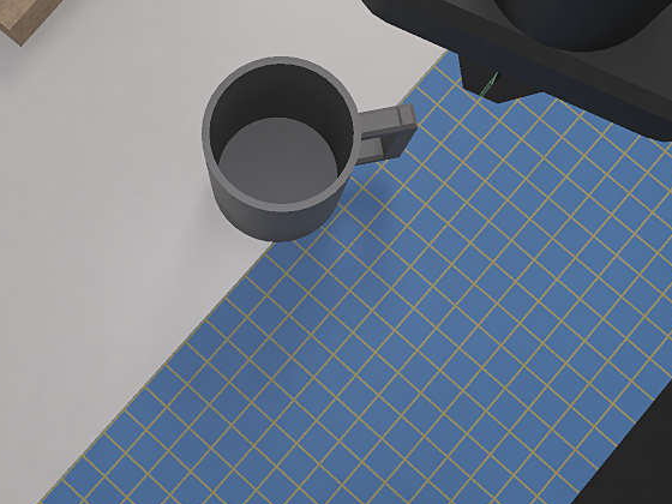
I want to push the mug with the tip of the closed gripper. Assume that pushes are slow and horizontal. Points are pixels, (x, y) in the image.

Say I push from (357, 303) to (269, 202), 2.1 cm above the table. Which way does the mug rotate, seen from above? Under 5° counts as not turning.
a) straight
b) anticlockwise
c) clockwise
c
